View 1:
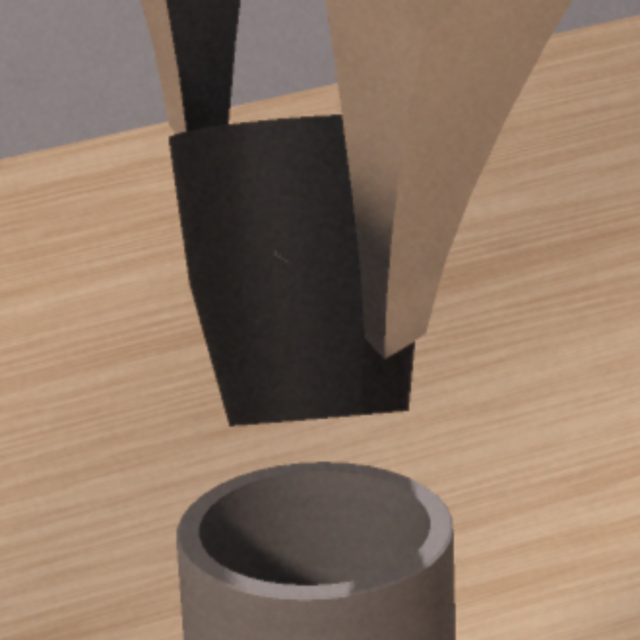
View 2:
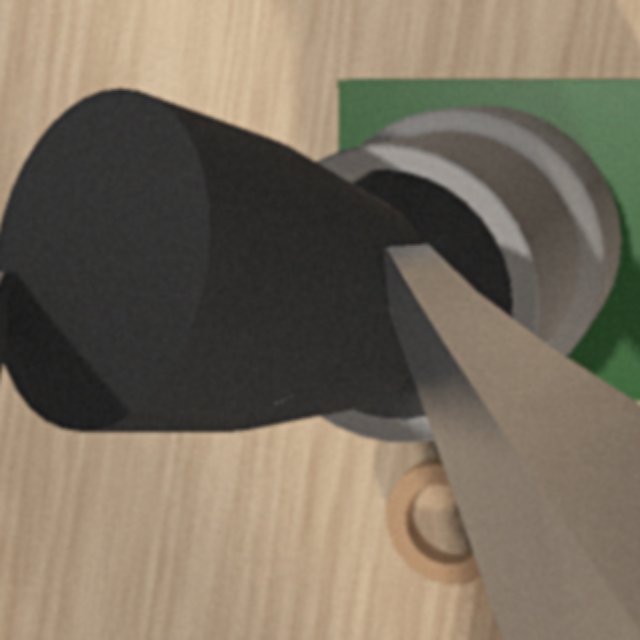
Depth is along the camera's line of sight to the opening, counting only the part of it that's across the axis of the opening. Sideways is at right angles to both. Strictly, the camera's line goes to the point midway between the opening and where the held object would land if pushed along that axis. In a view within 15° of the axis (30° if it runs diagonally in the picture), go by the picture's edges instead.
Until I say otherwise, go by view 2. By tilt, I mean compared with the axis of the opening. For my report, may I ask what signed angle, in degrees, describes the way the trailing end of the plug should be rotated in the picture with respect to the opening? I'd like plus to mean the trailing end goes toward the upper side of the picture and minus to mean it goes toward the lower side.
-25°
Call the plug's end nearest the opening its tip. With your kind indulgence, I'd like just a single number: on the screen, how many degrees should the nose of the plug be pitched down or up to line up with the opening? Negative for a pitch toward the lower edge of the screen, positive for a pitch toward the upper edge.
+25°
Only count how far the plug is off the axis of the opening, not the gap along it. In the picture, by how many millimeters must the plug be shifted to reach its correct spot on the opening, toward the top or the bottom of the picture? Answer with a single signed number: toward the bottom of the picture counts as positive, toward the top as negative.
+1.5 mm
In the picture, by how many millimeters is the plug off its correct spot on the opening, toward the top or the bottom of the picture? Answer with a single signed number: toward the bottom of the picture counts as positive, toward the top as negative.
-1.5 mm
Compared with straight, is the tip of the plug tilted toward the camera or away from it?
The tip is tilted 14° toward the camera.
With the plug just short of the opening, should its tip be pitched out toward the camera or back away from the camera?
Back away from the camera
